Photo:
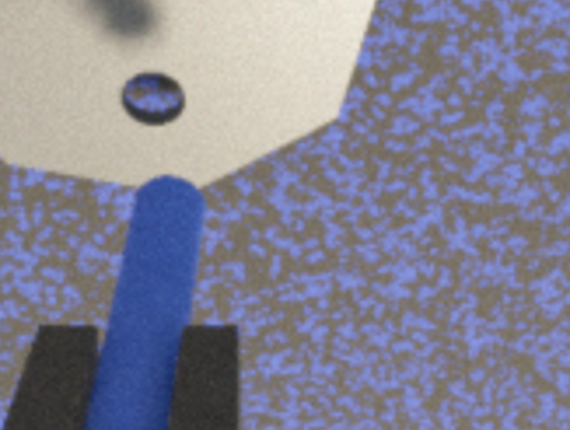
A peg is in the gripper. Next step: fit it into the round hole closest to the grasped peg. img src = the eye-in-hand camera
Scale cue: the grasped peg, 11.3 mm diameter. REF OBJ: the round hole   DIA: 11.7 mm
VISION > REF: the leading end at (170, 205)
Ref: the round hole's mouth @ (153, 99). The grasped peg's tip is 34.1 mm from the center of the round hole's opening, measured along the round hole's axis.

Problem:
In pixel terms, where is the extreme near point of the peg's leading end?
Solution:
(171, 175)

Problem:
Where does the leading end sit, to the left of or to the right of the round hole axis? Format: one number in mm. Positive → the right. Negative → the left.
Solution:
+3.6

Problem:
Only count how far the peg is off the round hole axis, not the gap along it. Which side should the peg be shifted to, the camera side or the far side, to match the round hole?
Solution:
The far side, 2.3 mm.

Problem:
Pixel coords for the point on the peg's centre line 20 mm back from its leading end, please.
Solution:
(156, 280)

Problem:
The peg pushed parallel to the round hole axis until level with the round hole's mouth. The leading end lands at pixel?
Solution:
(174, 89)

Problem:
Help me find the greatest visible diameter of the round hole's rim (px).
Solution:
66

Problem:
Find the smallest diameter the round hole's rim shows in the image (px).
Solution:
55

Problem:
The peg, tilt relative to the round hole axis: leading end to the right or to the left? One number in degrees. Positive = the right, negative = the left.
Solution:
+4

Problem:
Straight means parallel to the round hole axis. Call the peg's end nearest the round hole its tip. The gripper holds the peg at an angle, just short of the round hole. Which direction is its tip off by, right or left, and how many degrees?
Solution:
Right, 4 degrees

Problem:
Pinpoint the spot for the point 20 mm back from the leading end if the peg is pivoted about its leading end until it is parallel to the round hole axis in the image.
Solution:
(167, 286)

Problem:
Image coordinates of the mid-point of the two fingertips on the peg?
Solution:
(143, 369)

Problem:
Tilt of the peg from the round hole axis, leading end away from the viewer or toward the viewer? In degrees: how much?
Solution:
3° away

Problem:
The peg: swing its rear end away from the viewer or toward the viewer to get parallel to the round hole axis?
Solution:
Away
